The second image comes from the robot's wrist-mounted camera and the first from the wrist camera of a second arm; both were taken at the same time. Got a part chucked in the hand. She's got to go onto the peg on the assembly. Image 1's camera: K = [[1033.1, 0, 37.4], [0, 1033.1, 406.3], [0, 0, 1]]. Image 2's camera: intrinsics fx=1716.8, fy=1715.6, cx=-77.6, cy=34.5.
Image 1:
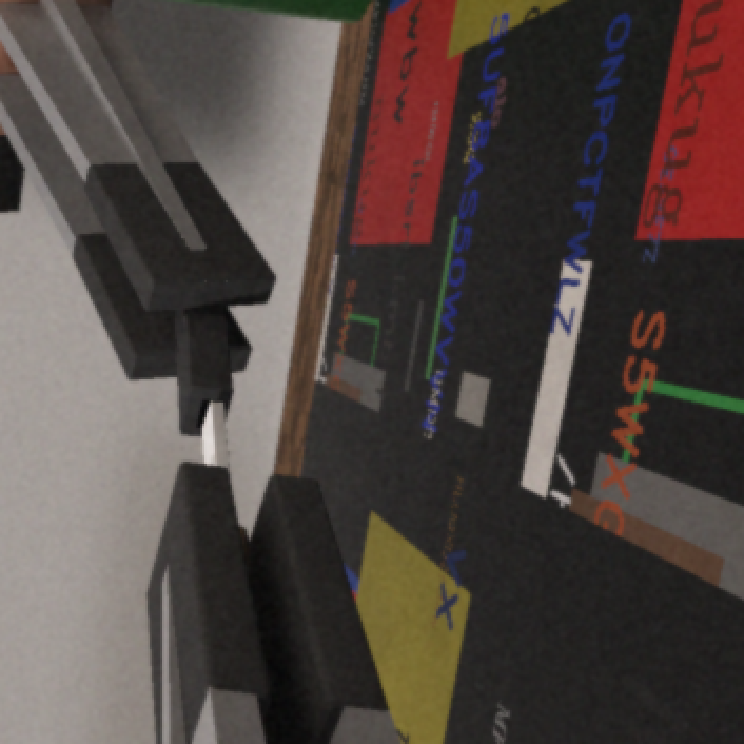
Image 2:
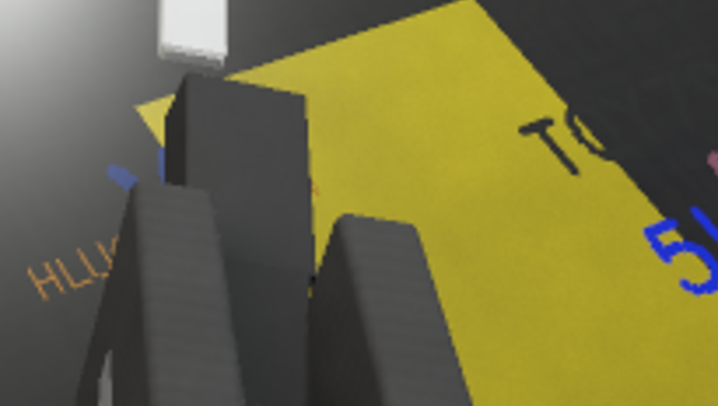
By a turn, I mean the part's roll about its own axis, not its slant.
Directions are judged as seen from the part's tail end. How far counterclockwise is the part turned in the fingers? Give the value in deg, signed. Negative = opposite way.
-3
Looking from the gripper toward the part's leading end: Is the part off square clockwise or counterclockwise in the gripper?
clockwise
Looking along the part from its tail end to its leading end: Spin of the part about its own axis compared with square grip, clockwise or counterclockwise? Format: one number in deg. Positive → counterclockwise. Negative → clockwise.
-3
